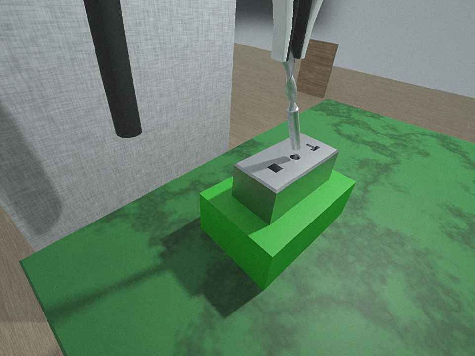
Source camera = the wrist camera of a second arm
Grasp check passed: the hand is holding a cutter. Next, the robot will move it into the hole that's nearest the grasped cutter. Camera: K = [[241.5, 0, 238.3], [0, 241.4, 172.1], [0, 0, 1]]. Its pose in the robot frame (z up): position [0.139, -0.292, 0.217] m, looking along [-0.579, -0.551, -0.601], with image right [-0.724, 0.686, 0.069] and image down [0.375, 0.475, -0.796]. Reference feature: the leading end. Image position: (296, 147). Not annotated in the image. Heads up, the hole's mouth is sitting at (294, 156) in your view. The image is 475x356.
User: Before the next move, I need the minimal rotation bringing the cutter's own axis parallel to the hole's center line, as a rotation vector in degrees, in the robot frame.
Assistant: [-3, -21, 0]

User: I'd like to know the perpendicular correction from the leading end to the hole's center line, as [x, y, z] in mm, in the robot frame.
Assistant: [-1.0, 0.3, 0.0]

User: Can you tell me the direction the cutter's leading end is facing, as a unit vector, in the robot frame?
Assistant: [-0.37, 0.06, -0.93]

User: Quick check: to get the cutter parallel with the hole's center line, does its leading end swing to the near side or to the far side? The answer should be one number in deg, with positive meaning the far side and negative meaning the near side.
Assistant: -17

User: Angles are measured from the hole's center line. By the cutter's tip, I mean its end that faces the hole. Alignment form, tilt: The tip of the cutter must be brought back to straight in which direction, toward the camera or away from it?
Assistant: The tip must be brought back 17° toward the camera.

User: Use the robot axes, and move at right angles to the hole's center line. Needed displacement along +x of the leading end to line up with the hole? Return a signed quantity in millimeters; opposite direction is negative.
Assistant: -1.0

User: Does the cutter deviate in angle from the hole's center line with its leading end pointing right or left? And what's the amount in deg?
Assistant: Right, 13 degrees

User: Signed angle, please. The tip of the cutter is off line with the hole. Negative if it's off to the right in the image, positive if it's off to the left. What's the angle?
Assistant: -13°

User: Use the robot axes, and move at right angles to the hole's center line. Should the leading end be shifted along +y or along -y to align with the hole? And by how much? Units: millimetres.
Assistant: +y, 0.3 mm

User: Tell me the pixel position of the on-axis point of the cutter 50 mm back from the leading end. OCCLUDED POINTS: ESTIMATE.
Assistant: (292, 103)

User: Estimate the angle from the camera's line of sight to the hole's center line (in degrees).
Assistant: 59 degrees

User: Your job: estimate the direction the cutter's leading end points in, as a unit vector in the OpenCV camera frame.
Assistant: [0.24, 0.63, 0.74]

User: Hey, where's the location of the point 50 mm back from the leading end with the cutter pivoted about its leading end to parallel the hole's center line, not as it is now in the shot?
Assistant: (309, 95)

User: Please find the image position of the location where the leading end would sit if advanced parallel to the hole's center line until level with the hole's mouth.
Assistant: (293, 156)

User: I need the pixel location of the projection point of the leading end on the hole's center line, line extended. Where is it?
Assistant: (297, 147)
